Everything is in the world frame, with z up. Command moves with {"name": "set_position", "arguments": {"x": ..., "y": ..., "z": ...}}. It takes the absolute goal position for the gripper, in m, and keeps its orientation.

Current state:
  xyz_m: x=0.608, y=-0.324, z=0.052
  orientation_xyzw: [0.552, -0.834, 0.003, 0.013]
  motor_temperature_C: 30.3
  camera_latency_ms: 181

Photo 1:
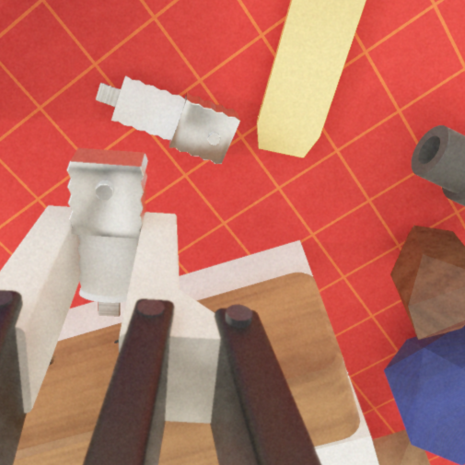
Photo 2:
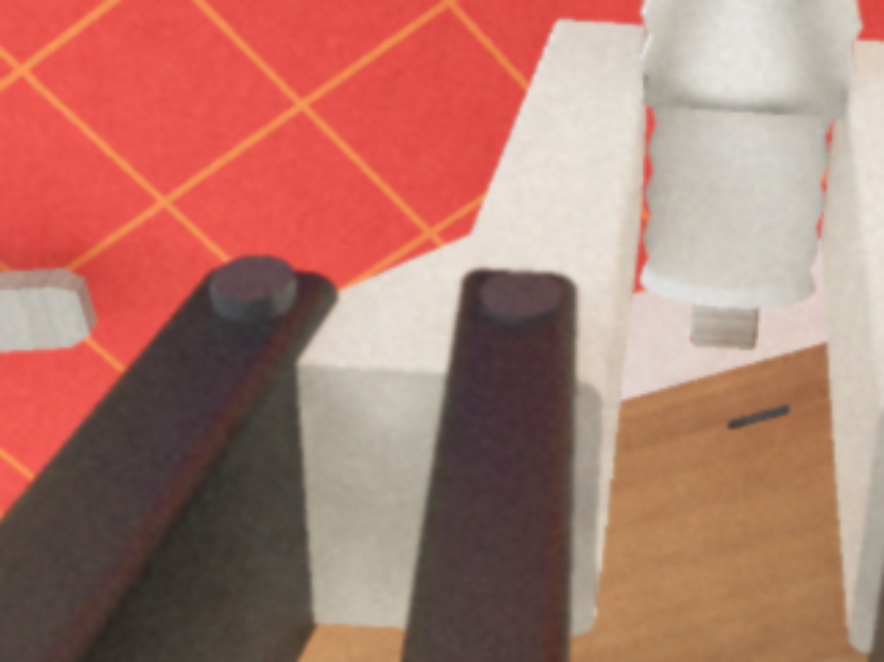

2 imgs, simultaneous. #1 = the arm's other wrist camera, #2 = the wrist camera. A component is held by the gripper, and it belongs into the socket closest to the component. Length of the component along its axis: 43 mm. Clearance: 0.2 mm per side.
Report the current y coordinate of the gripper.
-0.324
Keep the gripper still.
{"name": "set_position", "arguments": {"x": 0.608, "y": -0.324, "z": 0.052}}
